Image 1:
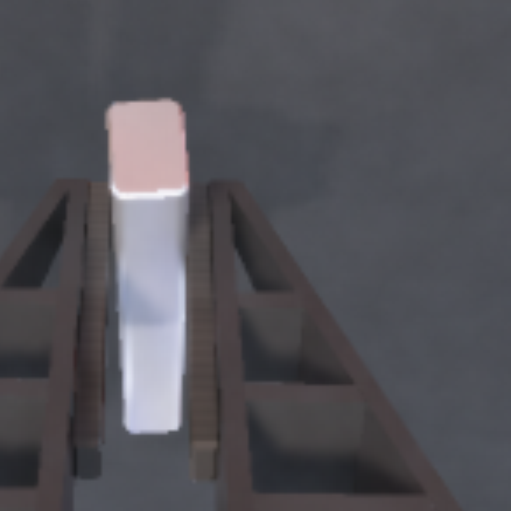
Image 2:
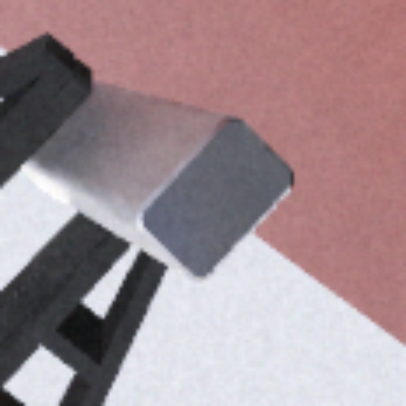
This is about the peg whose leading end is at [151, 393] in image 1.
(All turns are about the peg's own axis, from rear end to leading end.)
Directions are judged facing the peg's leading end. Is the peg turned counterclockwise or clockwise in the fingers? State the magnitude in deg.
Clockwise, 4°
